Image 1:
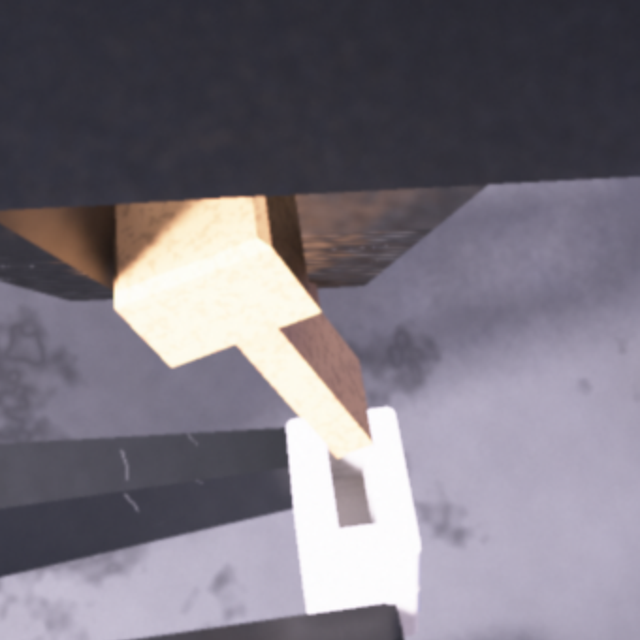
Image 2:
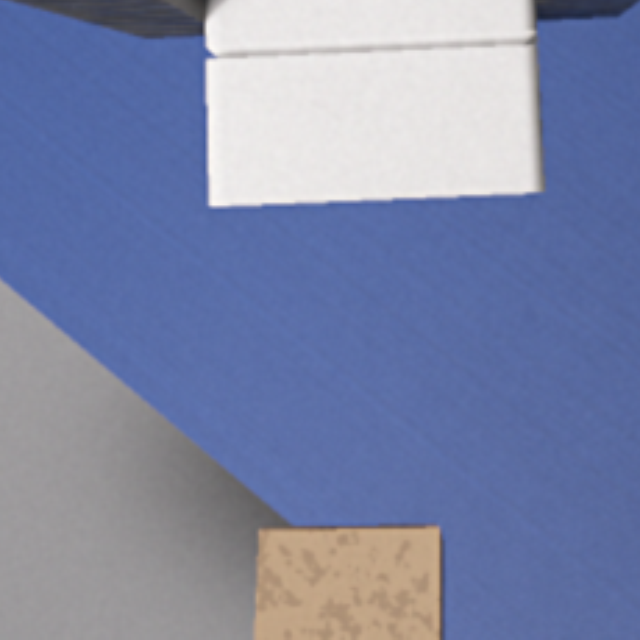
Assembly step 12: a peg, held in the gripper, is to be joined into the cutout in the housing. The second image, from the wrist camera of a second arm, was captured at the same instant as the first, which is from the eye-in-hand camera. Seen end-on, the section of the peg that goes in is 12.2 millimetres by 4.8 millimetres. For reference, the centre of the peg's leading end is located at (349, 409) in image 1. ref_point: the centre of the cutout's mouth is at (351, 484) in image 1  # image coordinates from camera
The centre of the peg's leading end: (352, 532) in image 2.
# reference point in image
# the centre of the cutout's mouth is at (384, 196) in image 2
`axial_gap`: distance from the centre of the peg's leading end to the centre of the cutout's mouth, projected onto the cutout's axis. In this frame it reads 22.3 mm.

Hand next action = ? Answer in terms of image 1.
Swing the peg's tail end 22° right and 4° to the far side, pivoting on its tip. Move the peg 3 mm to the far side. Then guide it straight in.

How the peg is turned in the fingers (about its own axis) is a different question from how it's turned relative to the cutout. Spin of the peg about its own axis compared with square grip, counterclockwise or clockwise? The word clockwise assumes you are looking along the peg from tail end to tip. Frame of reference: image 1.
counterclockwise

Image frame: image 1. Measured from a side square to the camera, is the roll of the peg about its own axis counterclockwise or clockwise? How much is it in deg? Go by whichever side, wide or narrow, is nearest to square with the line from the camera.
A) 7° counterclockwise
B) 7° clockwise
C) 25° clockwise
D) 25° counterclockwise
C
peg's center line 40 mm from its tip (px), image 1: (199, 228)
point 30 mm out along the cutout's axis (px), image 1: (346, 351)
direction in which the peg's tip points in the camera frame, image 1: [0.40, 0.61, 0.68]
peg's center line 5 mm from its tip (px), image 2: (351, 610)
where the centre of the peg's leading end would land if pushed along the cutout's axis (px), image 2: (342, 198)
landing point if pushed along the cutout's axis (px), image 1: (352, 504)

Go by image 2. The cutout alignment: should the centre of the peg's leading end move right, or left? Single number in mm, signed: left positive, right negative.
-3

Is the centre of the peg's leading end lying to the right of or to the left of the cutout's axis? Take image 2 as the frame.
left
